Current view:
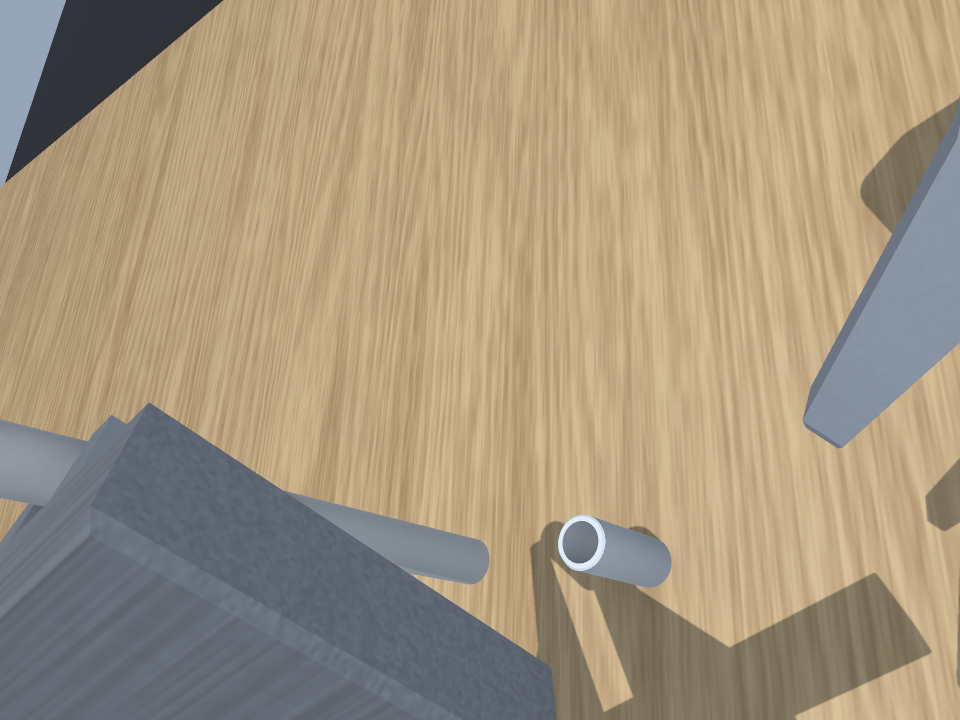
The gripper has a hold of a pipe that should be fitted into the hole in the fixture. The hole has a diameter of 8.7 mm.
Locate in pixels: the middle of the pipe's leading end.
(472, 561)
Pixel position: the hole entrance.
(580, 542)
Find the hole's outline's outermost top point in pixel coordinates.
(584, 521)
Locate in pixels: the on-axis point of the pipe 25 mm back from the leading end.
(376, 540)
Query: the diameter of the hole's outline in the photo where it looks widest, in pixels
43 px
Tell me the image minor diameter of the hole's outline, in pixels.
35 px
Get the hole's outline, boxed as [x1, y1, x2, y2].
[562, 521, 598, 563]
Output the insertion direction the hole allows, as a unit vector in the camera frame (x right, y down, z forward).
[0.63, 0.32, 0.71]
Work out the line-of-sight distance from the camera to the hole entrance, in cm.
16.6 cm
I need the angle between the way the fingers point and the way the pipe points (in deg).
67°
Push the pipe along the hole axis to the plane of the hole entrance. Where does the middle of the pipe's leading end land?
(540, 576)
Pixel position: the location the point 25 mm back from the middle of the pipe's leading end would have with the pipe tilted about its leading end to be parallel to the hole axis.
(376, 540)
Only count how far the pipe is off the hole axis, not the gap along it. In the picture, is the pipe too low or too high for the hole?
It's too low in the picture.
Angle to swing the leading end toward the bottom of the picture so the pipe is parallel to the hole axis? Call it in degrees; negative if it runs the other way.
0
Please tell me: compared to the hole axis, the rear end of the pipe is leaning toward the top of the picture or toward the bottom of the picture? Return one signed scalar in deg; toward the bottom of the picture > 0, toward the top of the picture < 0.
0
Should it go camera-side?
Yes.
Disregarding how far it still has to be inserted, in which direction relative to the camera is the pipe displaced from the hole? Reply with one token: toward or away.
away
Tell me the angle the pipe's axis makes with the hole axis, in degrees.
0°
